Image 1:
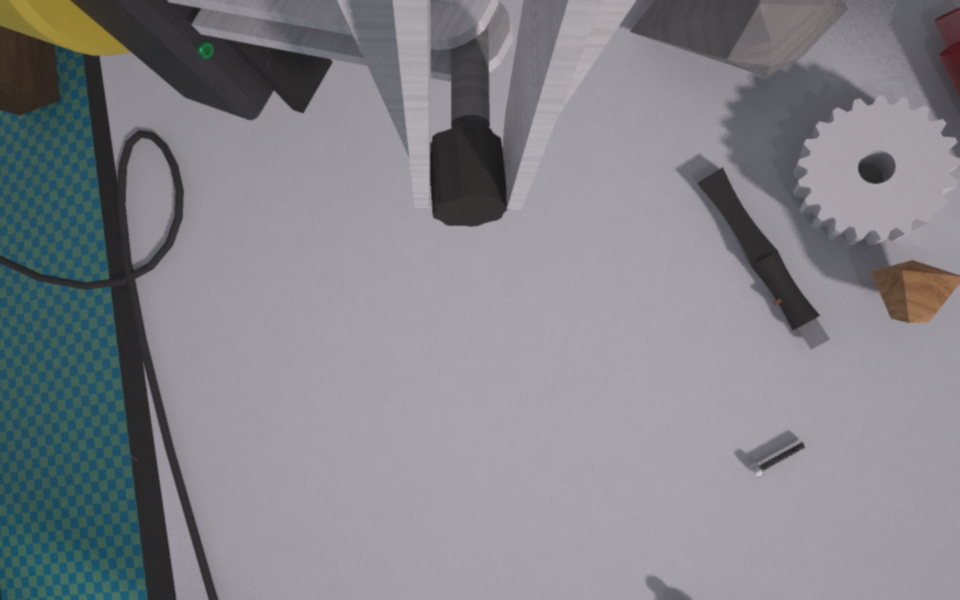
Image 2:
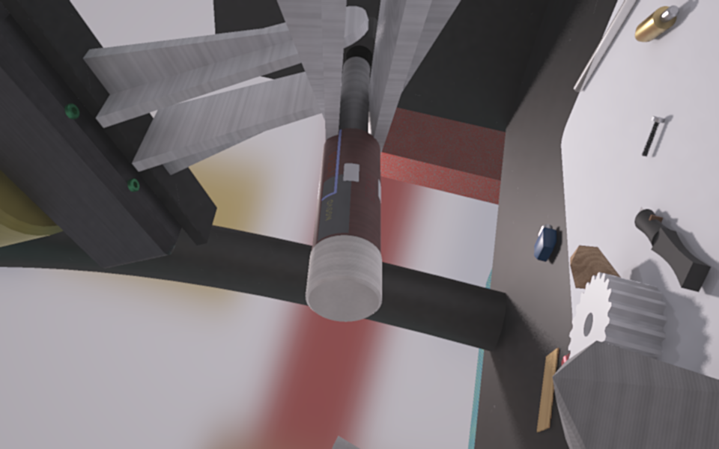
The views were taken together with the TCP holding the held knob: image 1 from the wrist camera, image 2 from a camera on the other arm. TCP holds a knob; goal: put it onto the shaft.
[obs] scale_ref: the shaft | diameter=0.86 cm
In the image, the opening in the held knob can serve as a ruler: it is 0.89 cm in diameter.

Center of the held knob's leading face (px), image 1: (464, 143)
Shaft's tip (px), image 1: (470, 125)
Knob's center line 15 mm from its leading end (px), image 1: (470, 205)
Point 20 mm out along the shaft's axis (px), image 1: (471, 209)
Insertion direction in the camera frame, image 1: [-0.01, -0.96, 0.28]
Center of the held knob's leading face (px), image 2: (359, 58)
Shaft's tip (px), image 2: (356, 69)
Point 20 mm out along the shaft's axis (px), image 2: (358, 38)
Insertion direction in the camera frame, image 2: [-0.03, 0.72, -0.69]
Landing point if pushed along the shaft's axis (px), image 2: (359, 64)
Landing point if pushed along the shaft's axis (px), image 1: (464, 128)

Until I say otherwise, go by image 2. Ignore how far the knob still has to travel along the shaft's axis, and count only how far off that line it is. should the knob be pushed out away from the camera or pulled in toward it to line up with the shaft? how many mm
pushed out away from the camera, 1.7 mm

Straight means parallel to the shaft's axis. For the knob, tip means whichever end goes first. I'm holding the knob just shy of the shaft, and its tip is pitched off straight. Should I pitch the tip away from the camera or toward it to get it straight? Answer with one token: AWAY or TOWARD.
AWAY

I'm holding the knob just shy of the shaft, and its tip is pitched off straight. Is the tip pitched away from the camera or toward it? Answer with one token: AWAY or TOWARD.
TOWARD

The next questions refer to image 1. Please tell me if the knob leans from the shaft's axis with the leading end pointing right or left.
Left

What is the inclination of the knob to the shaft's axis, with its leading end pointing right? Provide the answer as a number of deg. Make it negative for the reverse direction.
-4
